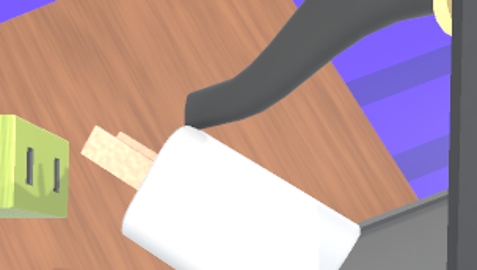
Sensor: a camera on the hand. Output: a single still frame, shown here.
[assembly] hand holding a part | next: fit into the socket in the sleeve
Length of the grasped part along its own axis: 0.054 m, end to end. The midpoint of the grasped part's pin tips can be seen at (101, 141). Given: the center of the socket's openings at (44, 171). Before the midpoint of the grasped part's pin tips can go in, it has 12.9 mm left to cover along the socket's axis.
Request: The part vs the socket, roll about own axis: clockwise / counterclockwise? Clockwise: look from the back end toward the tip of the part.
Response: counterclockwise
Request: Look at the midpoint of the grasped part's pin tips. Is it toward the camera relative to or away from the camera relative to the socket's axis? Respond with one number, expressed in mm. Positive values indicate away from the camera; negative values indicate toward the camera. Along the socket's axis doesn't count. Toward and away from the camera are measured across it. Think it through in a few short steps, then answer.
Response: Tip at (101, 141), socket at (44, 171)
Gap along the axis ≈ 12.9 mm
Pushed straight in, it lands at (44, 143)
Its miss has a component of 2.2 px away from the camera
Scale that way ≈ 2.09 px/mm
Offset = 2.2 / 2.09 = 1.1 mm
Answer: 1.1
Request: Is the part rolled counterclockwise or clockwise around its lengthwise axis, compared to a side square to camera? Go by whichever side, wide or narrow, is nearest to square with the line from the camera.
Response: counterclockwise
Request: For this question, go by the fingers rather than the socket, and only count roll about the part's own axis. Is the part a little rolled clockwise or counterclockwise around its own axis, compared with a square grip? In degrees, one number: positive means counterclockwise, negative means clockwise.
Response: 3
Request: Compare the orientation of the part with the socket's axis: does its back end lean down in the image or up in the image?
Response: down
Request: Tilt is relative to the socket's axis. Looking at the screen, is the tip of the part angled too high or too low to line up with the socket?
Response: Too high
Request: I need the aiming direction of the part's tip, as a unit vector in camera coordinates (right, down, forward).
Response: [-0.82, -0.53, 0.21]
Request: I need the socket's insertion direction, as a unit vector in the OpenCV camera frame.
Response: [-0.97, 0.00, 0.22]
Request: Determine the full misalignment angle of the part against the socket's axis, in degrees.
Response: 32
